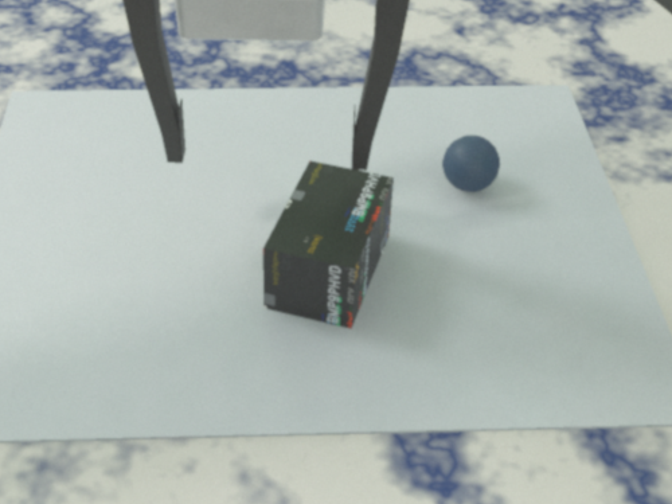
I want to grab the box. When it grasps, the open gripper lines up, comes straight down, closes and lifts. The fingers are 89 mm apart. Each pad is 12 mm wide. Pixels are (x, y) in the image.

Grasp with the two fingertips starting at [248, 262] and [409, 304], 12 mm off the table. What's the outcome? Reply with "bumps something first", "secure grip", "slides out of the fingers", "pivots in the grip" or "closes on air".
secure grip
